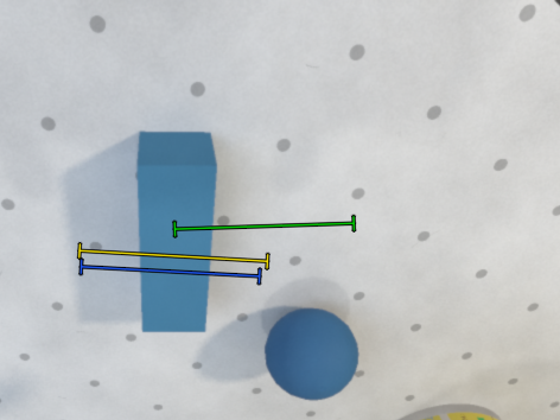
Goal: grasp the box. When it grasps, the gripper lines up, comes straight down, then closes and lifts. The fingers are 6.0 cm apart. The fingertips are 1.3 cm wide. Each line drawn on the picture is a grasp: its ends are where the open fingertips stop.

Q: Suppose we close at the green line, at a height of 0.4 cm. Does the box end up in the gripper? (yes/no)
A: no
